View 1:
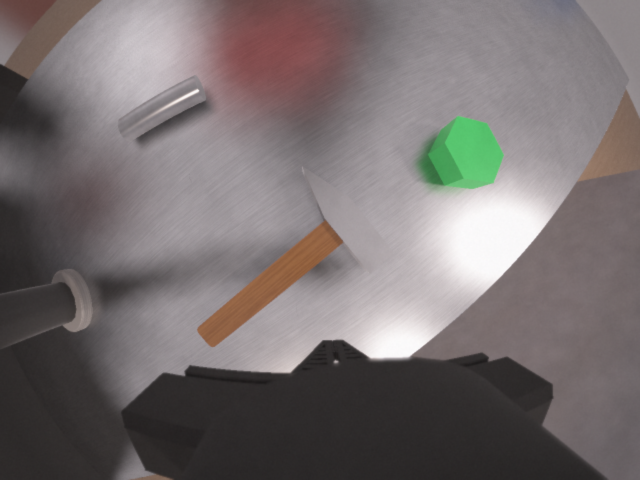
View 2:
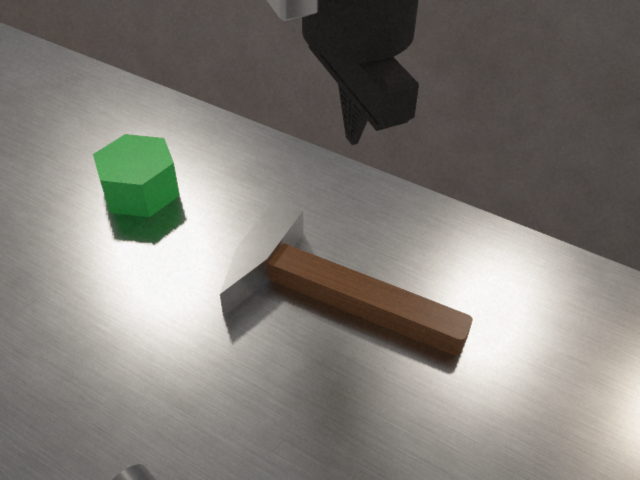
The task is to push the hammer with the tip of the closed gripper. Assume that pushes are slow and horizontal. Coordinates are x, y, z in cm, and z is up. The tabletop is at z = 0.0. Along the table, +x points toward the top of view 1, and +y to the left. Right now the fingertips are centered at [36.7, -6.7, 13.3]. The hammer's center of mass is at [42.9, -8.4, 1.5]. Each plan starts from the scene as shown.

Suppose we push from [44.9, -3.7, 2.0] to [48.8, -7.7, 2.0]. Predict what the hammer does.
It slides, and turns clockwise by about 30° (seen from above).

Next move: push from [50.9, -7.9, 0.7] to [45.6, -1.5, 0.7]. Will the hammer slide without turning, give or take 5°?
No

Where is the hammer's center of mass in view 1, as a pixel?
[340, 230]

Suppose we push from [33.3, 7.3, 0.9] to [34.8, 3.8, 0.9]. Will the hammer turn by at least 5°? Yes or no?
No

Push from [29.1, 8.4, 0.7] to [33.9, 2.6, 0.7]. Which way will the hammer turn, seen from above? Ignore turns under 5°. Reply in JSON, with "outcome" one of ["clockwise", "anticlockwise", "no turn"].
{"outcome": "no turn"}

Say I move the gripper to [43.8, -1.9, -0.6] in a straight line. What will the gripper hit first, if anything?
The table

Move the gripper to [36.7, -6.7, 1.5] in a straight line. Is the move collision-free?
Yes

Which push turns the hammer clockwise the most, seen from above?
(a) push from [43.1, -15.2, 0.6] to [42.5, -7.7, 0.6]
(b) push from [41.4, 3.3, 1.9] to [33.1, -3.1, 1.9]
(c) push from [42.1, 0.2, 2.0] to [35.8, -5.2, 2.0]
(a)

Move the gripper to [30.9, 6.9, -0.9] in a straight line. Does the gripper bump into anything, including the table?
Yes.
